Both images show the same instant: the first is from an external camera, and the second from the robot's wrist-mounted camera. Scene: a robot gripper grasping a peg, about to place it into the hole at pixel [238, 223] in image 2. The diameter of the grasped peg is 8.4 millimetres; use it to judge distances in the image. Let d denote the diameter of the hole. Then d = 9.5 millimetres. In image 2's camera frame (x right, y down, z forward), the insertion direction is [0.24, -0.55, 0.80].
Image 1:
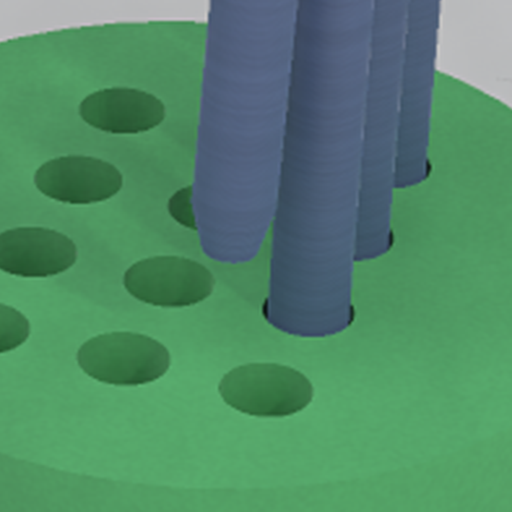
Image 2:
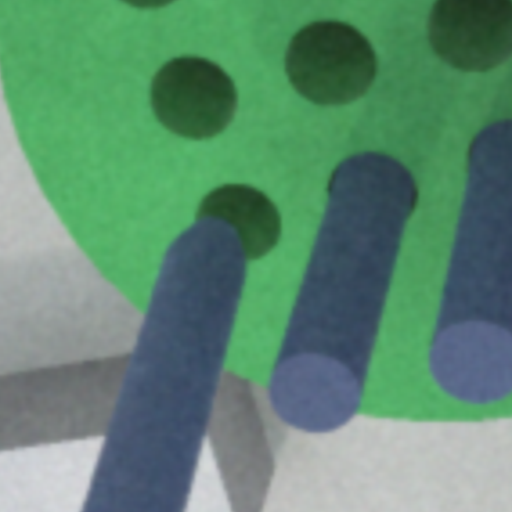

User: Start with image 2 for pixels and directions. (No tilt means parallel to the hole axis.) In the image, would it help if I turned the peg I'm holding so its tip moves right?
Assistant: Yes
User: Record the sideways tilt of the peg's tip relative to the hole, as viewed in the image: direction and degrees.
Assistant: Left, 3°
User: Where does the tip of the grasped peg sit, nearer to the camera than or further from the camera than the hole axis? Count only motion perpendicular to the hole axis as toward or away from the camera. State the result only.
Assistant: Nearer
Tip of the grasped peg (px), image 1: x=229, y=248
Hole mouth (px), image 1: x=266, y=389
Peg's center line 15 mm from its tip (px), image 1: x=242, y=115
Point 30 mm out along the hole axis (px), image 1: x=283, y=133
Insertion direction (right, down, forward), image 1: [-0.03, 0.82, 0.58]
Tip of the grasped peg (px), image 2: x=212, y=242
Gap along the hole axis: 14.6 mm
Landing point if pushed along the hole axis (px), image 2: x=238, y=177
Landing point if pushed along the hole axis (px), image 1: x=222, y=369
